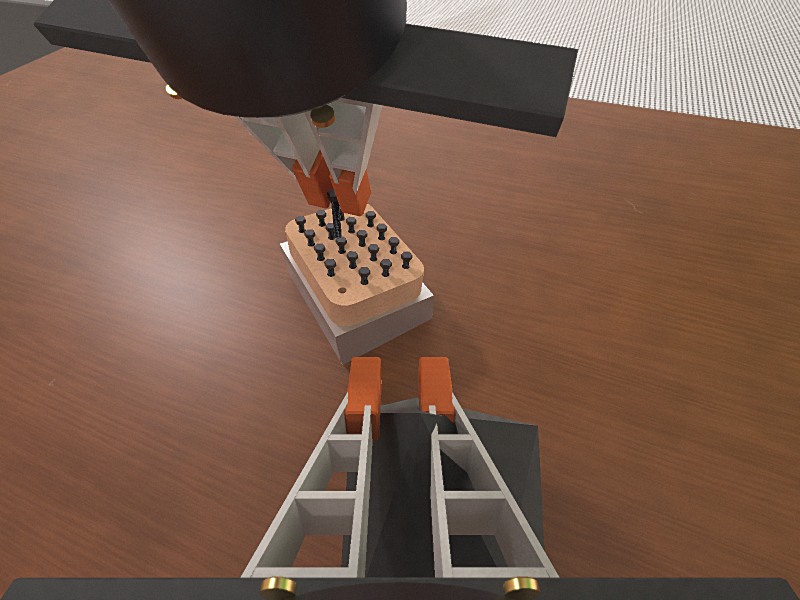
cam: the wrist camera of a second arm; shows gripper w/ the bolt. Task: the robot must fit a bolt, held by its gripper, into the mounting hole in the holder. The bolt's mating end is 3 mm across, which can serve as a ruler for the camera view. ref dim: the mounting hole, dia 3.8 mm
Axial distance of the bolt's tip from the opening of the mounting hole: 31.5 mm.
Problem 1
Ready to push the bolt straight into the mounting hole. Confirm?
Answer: Yes. It's lined up and straight, so guide it straight in.
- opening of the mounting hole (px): (342,290)
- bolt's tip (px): (338,236)
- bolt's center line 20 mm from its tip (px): (334,192)
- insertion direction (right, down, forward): [-0.06, 0.66, 0.75]
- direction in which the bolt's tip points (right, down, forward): [-0.05, 0.65, 0.76]
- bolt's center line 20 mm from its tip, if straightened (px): (334,192)
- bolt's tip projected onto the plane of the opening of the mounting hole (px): (342,290)
